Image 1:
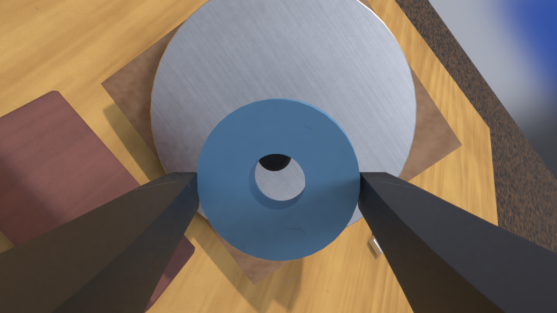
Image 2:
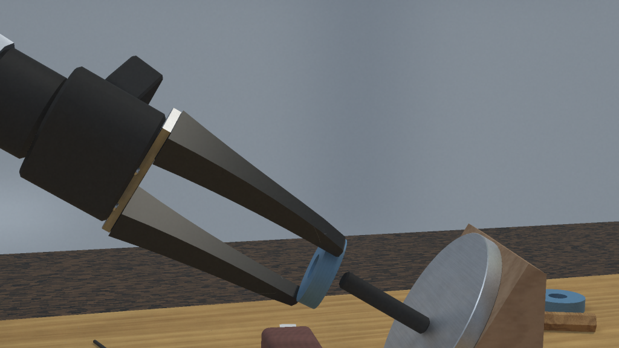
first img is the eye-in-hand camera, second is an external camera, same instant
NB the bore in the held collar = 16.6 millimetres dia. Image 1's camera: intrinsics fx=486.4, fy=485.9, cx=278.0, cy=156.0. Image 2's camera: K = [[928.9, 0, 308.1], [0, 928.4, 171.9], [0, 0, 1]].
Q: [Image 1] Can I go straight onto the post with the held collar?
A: Not yet. Tilt the held collar's tail end 7 degrees to the right, pivoting on its leading end. Shift the held collar 2.2 mm to the left and 4.7 mm toward the top of the picture. Then push it straight on.

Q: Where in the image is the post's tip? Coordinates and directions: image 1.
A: (274, 154)

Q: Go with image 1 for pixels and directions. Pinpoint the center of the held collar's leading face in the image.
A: (281, 174)

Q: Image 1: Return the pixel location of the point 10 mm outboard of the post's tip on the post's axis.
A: (274, 159)

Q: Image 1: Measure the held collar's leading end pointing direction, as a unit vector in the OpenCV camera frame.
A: [0.12, -0.14, 0.98]

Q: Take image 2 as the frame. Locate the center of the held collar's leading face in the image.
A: (329, 274)

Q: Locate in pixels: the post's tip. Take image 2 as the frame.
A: (343, 278)

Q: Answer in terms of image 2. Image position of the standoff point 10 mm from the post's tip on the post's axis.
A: (329, 271)

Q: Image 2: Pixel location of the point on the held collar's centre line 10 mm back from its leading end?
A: (315, 267)

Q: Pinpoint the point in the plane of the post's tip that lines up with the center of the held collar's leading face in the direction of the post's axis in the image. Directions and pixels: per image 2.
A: (343, 281)

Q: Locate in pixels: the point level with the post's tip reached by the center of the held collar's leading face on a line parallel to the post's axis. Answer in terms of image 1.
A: (281, 168)
